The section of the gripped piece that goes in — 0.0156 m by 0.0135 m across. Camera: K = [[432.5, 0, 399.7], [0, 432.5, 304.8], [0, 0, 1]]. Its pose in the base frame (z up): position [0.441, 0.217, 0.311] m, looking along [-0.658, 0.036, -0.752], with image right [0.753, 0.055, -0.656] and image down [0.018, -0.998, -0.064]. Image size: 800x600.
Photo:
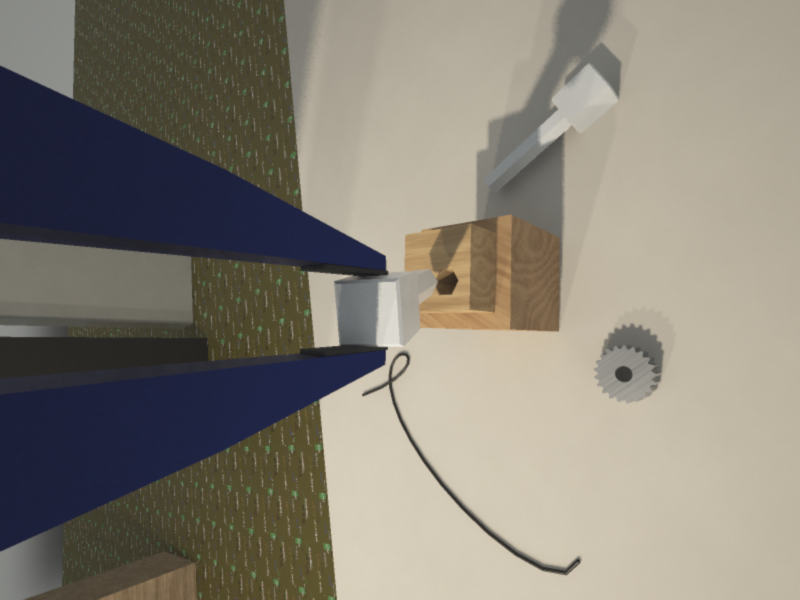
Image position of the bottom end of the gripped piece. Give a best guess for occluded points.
(423, 282)
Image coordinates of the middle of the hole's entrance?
(445, 281)
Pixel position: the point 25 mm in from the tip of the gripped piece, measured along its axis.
(413, 288)
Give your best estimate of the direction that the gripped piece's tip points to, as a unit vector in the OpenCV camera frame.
[0.24, -0.16, 0.96]
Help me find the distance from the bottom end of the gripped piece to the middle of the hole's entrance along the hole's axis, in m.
0.0134
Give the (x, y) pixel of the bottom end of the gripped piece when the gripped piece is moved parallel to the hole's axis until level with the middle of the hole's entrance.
(438, 285)
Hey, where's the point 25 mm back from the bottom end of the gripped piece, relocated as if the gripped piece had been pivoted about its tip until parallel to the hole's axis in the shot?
(391, 277)
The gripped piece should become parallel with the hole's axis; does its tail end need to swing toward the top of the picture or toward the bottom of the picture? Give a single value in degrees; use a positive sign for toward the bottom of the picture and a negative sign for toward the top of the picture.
-7.5
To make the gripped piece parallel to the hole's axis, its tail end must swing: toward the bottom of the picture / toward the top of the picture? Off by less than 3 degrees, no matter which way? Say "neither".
up
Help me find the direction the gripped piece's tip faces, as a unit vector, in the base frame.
[-0.45, 0.20, -0.87]
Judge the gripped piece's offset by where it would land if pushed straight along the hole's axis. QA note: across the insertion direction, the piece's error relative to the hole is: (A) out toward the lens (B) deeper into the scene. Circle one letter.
B
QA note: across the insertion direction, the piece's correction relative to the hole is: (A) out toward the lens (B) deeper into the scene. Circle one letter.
A
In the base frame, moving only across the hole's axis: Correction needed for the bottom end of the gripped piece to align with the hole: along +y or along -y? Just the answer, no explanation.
+y
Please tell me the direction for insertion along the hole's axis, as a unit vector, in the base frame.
[0.00, 0.00, -1.00]
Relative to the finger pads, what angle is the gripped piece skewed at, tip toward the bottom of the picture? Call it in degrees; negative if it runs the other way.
-9.7
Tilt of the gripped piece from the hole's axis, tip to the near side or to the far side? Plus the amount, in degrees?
28.9 degrees to the far side
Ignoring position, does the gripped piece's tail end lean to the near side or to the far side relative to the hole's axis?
near side
